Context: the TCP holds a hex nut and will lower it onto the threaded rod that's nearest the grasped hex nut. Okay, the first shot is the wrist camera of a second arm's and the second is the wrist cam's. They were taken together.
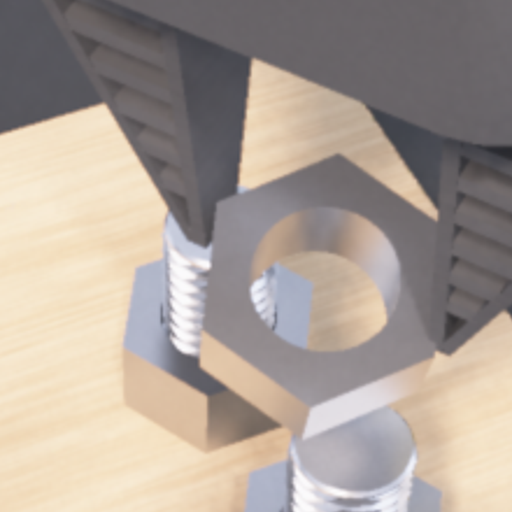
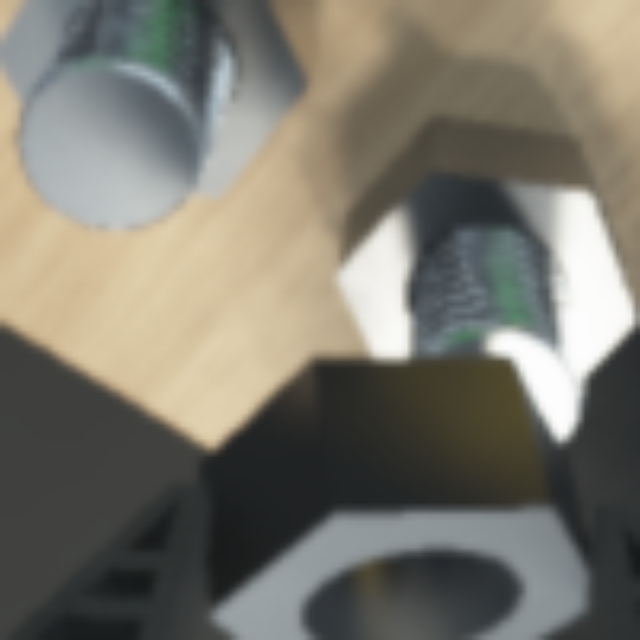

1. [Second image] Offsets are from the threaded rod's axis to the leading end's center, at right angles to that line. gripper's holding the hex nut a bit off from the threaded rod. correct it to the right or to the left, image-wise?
to the right
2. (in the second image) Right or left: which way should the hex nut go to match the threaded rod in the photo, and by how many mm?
Right, 8.5 mm
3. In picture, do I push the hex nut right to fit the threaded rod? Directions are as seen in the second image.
Yes
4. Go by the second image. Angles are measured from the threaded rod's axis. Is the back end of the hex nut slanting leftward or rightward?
It slants rightward.
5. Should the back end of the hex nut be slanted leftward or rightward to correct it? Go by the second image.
It should be slanted leftward.
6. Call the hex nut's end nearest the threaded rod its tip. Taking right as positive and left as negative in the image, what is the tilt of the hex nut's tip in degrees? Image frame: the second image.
-10°
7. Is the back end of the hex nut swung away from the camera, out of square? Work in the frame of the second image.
Yes
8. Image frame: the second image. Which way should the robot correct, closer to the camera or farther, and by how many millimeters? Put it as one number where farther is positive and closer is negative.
+4.6 mm
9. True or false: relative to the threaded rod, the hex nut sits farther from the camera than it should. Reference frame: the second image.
False
